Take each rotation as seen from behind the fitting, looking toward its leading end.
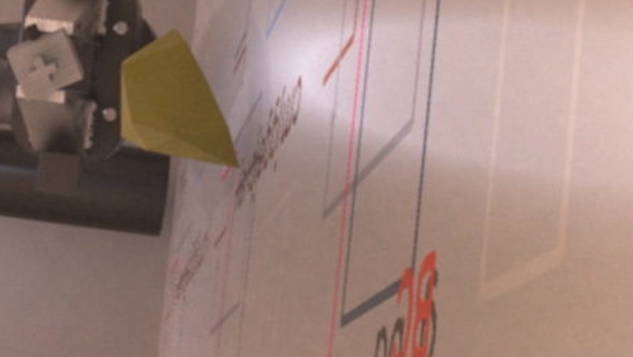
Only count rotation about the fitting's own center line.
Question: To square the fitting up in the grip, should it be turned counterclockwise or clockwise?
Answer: counterclockwise
